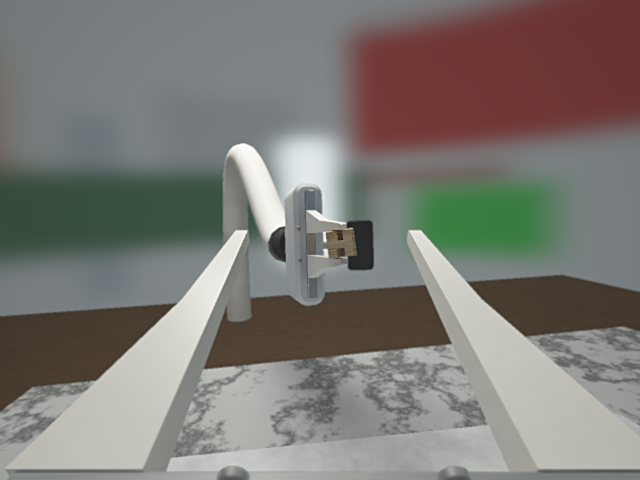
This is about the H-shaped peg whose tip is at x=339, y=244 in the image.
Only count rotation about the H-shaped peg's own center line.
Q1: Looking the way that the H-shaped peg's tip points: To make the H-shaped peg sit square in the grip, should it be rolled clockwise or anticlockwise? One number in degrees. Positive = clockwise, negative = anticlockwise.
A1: -5.9
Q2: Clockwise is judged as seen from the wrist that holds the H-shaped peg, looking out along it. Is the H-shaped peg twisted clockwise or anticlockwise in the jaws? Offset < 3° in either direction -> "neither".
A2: Clockwise
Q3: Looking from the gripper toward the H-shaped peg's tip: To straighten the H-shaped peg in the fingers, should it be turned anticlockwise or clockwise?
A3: Anticlockwise
